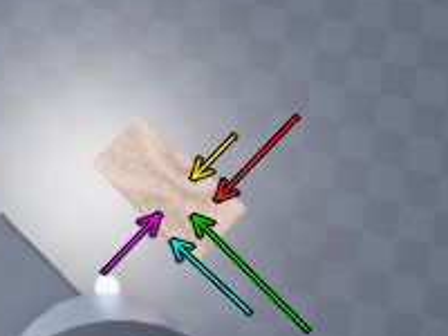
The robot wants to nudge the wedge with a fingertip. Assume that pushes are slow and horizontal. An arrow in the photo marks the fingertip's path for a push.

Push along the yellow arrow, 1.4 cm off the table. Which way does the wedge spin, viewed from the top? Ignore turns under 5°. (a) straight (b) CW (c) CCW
a
